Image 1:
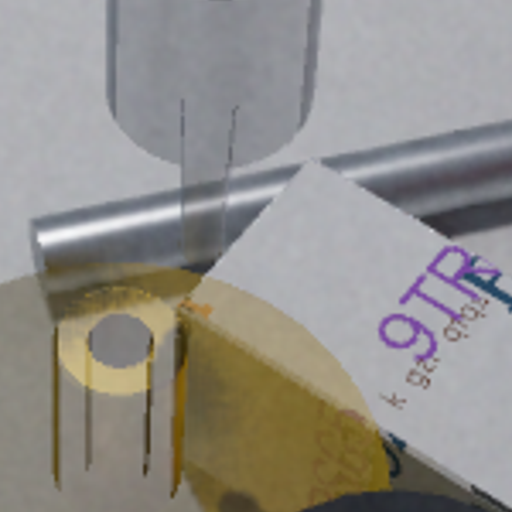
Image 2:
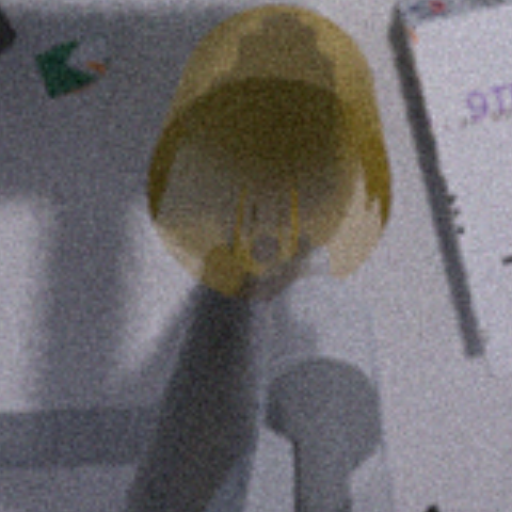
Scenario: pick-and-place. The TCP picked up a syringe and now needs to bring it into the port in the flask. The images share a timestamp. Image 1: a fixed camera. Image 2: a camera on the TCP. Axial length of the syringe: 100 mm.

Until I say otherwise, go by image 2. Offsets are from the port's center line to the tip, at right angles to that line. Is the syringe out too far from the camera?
No
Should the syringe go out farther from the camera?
Yes
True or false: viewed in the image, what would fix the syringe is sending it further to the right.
False
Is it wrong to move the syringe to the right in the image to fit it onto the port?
Yes
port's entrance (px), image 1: (120, 340)
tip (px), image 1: (201, 247)
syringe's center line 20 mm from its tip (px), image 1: (208, 111)
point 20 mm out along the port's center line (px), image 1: (123, 208)
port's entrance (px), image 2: (264, 249)
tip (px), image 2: (318, 254)
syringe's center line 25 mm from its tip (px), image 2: (319, 329)
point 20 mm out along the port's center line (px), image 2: (259, 305)
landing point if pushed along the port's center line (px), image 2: (318, 244)
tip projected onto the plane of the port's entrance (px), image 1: (199, 275)
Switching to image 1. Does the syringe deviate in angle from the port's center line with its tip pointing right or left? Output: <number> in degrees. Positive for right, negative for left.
0.0
